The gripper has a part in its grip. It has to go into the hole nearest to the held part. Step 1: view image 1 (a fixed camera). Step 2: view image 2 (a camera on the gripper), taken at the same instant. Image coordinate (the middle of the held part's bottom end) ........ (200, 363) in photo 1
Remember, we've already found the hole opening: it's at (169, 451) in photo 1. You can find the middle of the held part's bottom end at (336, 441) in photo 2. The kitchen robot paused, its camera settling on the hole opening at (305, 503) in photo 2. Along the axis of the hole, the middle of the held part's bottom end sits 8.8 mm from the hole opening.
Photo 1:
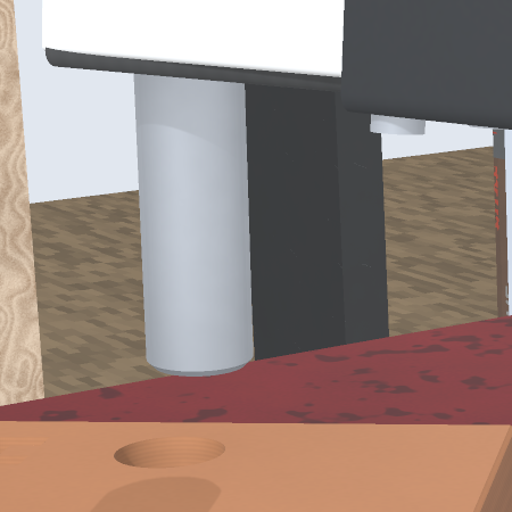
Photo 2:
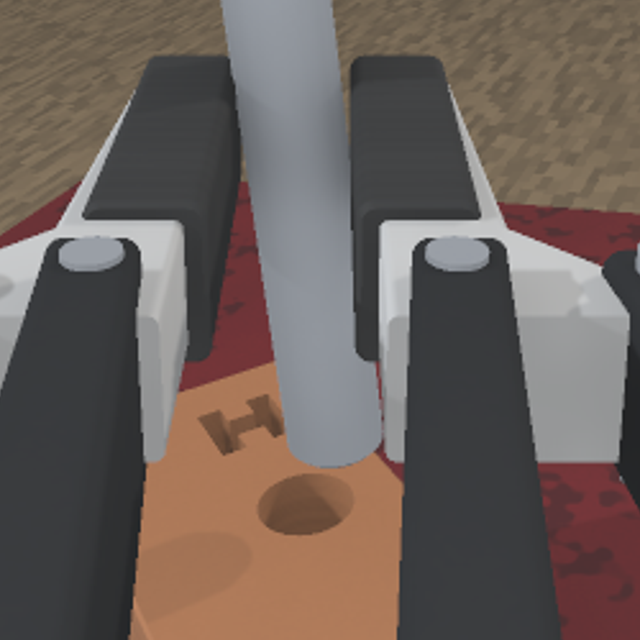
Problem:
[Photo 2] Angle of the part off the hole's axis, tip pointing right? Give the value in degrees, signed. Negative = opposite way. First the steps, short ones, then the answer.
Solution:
Tip at (336, 441)
50 mm back along its center line: (281, 38)
If it were straight, that would be at (287, 33)
The difference has a component of 6.5 px left
At about 9.52 px/mm, that's 6.5 / 9.52 = 0.7 mm
Its top leans asin(0.7 / 50) = 1° that way, so its tip points right
So: 1
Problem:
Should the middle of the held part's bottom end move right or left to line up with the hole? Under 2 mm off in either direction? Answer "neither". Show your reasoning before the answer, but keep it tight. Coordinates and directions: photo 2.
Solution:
Tip at (336, 441), hole at (305, 503)
Gap along the axis ≈ 8.8 mm
Pushed straight in, it lands at (343, 505)
Its miss has a component of 37.3 px right
Scale that way ≈ 8.38 px/mm
Offset = 37.3 / 8.38 = 4.5 mm
So: left
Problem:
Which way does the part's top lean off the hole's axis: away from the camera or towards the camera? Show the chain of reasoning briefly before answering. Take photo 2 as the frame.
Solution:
If it were straight, the part would be seen about 56° from end-on
It's seen about 54° from end-on
Its top leans 56 - 54 = 2° towards the camera, so its tip points away from the camera
So: towards
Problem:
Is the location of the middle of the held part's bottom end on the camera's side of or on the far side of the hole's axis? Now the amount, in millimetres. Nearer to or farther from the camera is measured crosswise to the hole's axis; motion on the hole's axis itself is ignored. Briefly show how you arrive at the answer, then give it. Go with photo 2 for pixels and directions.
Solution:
Photo 2: tip at (336, 441), hole at (305, 503)
Photo 1: tip at (200, 363), hole at (169, 451)
Let g be the gap along the axis, d the offset away from photo 2's camera, and s the offset to the right in photo 2
s ≈ 4.4 mm
In photo 2 it looks 6.2 mm out along the axis: 0.81 g + 0.59 d - 0.01 s = 6.2
In photo 1 it looks 3.8 mm across the axis (right is positive): -0.81 d + 0.59 s = 3.8
Solving: g = 8.8 mm, d = -1.5 mm
So: camera's side, 1.5 mm
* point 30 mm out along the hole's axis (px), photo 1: (152, 174)
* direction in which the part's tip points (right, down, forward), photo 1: [-0.01, 0.96, 0.27]
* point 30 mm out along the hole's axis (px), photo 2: (276, 278)
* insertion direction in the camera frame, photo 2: [0.10, 0.95, 0.29]
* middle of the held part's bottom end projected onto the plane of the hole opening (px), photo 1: (205, 442)
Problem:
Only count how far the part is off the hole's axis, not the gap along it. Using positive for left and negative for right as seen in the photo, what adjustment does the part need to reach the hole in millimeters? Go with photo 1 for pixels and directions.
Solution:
+3.8 mm
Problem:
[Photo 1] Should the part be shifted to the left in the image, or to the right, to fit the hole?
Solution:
It should be shifted to the left.
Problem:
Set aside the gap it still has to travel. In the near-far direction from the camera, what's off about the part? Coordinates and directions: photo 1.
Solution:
It's too far from the camera.
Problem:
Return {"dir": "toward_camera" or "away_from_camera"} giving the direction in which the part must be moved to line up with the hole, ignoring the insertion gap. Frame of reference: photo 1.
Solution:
{"dir": "toward_camera"}
